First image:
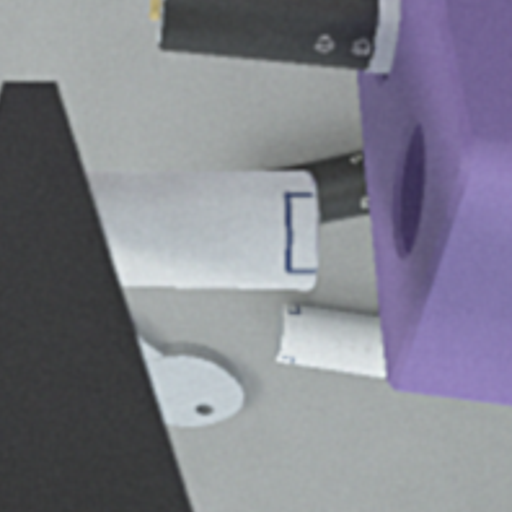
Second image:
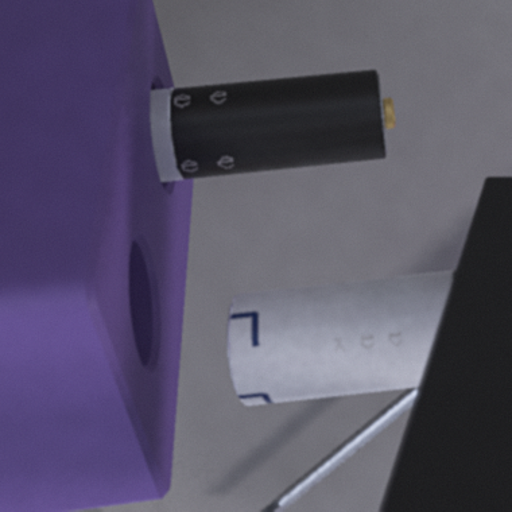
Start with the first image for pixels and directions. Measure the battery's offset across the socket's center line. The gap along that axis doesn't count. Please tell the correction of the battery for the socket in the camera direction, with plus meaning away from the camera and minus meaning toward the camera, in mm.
+5.2 mm

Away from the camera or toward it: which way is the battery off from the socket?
toward

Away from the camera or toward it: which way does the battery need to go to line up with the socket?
away

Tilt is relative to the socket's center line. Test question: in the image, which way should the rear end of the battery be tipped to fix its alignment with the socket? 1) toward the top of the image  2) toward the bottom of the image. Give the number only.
1

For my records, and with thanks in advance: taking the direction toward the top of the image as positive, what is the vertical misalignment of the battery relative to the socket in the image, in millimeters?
-4.9 mm
